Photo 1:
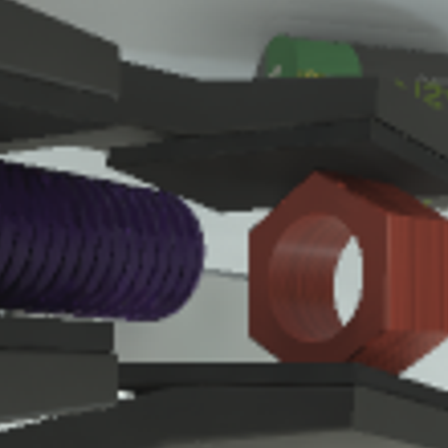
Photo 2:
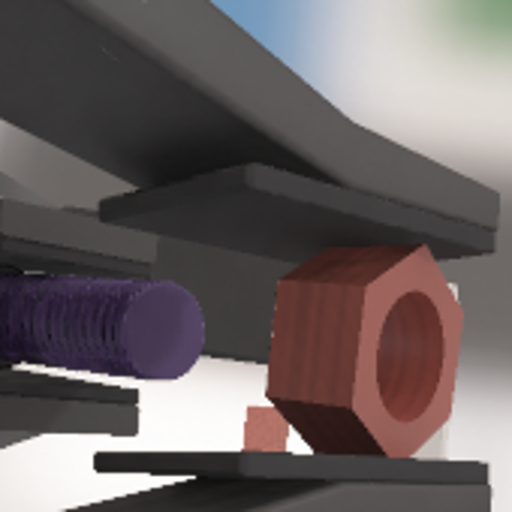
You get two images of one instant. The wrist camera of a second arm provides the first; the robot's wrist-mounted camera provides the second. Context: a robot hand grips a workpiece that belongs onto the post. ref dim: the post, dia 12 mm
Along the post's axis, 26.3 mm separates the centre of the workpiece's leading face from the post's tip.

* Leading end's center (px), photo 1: (313, 278)
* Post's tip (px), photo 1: (153, 256)
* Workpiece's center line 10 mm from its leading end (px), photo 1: (379, 283)
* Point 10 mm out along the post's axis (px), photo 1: (218, 265)
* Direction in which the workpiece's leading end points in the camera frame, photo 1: [-0.78, -0.01, -0.63]
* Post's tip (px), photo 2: (166, 332)
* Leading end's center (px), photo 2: (326, 348)
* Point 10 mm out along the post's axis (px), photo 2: (222, 337)
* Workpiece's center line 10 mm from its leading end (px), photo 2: (409, 357)
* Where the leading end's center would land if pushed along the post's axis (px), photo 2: (168, 332)
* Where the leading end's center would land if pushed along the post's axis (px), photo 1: (155, 256)

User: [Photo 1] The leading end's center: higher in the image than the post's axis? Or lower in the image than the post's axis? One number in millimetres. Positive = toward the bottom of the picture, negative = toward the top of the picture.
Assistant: -0.1

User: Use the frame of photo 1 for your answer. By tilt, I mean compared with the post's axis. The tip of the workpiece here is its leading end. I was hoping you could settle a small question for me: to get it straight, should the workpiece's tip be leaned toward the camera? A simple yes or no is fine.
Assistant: Yes

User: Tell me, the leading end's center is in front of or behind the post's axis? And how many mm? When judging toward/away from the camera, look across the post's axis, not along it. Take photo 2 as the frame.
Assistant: Behind, 0.2 mm

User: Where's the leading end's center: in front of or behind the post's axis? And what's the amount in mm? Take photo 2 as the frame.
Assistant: Behind, 0.2 mm

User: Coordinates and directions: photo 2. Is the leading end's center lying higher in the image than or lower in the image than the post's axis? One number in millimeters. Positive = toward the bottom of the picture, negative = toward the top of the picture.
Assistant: 0.0
